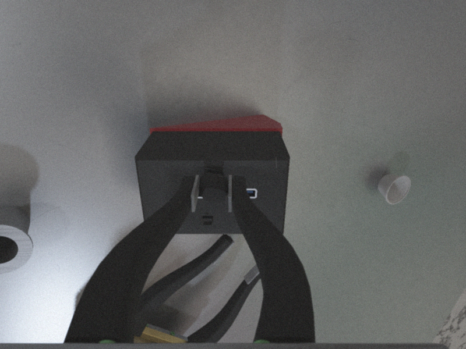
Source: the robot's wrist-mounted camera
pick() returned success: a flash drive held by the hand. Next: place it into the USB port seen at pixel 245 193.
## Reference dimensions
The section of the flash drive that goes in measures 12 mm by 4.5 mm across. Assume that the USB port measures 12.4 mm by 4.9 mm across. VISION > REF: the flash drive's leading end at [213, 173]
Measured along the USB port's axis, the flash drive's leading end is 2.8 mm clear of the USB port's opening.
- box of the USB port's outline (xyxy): [236, 190, 255, 196]
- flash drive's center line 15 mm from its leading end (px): [213, 183]
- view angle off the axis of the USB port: 29°
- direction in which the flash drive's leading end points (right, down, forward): [-0.07, -0.40, 0.91]
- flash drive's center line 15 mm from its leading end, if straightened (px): [212, 184]
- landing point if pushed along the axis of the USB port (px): [213, 171]
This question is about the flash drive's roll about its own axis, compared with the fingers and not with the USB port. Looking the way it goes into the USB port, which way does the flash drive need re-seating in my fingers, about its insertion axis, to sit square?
Counterclockwise
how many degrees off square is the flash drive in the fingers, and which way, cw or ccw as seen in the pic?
12° cw
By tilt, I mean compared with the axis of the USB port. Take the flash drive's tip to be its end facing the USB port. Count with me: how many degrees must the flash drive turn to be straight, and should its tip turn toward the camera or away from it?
2 degrees, toward the camera.
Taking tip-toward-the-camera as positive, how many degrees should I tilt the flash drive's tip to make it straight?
2 degrees
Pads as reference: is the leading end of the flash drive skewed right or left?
left
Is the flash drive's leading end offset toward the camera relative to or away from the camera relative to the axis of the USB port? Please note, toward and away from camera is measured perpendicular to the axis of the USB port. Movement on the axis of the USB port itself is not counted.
toward
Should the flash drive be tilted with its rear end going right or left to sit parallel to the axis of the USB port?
left
